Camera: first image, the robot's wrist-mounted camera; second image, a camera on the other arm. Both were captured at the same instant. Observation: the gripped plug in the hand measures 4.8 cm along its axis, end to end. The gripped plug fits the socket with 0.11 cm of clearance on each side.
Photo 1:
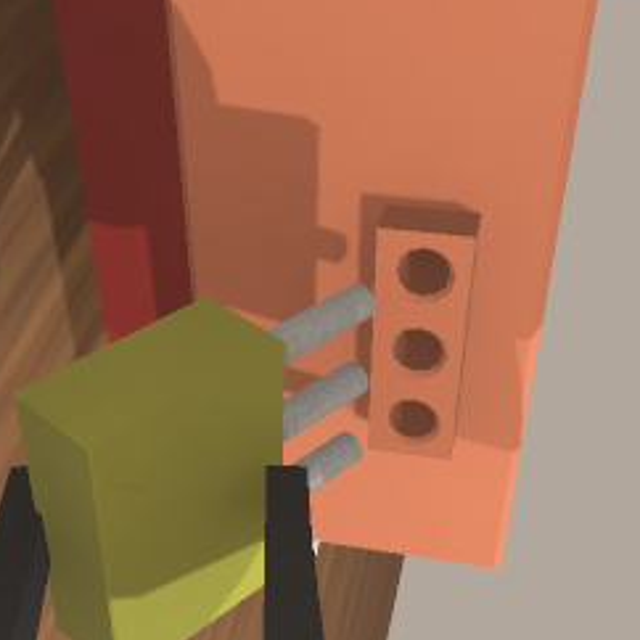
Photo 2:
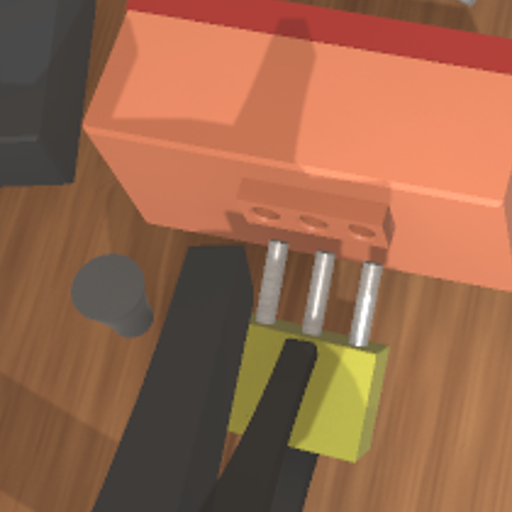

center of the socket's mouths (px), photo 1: (416, 353)
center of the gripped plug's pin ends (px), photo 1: (355, 377)
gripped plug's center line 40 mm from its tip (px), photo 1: (125, 517)
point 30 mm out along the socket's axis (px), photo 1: (378, 502)
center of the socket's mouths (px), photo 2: (313, 224)
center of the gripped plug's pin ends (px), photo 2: (326, 252)
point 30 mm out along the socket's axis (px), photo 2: (276, 337)
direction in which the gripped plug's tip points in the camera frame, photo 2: [0.21, -0.96, -0.17]
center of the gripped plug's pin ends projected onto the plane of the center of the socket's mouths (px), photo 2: (330, 240)
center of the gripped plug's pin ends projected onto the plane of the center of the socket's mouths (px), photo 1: (360, 363)
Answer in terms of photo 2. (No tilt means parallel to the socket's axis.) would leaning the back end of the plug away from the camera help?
no
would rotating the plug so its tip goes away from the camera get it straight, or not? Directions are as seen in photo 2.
yes
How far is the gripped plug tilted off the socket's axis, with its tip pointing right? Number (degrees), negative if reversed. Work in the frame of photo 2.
-7.0
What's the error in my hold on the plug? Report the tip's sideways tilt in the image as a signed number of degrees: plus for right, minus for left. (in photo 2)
-7.0°
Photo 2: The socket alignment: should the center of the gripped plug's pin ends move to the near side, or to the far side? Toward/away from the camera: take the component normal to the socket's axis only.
near side
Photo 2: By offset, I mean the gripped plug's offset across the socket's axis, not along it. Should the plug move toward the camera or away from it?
toward
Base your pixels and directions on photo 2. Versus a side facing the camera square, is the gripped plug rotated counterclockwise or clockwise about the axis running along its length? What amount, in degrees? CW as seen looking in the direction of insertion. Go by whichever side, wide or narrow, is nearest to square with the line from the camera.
counterclockwise, 15.5°
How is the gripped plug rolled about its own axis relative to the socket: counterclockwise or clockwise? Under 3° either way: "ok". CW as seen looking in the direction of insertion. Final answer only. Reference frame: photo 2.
ok
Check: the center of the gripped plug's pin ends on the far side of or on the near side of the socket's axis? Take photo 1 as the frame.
far side
